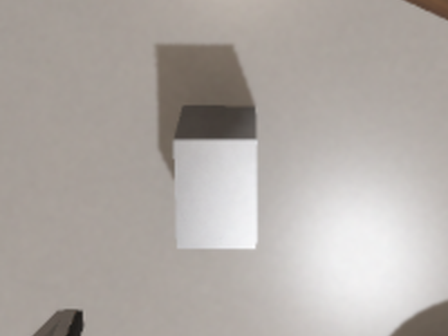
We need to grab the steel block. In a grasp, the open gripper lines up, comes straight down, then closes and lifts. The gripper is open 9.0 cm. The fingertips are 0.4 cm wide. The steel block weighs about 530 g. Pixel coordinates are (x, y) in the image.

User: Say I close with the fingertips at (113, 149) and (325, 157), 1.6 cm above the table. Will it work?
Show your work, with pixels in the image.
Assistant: Way in: clear.
The fingers overlap it by 3.1 cm from their tips.
Width at the pads: 3.1 cm
Once gripped, the pads press on it head-on.
Weight: about 530 g
Center of mass: (217, 174), 0.7 cm horizontally from the middle of where it's gripped
The pads can hold that.
Answer: Yes.
